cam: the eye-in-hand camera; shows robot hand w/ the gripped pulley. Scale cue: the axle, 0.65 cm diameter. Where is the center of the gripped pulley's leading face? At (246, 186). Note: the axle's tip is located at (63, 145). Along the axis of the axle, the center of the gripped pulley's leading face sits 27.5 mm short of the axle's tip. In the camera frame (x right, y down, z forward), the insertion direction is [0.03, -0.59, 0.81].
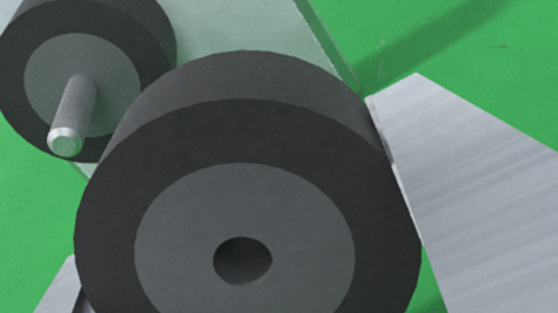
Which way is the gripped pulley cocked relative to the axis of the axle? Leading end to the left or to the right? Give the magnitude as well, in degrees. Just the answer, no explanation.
right, 6°
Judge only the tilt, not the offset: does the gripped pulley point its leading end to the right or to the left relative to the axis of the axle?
right
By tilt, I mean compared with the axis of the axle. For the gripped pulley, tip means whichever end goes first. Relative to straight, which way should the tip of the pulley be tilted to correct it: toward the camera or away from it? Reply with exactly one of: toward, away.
toward
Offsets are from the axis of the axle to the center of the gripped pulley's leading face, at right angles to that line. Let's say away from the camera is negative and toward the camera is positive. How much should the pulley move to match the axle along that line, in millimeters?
-16 mm
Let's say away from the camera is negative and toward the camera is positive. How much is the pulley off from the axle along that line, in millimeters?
+16 mm
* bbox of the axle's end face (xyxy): [51, 135, 75, 155]
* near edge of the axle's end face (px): (64, 135)
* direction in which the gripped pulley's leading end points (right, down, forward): [0.10, -0.45, 0.89]
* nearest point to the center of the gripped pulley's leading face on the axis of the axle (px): (31, 245)
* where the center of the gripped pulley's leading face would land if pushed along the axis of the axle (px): (238, 91)
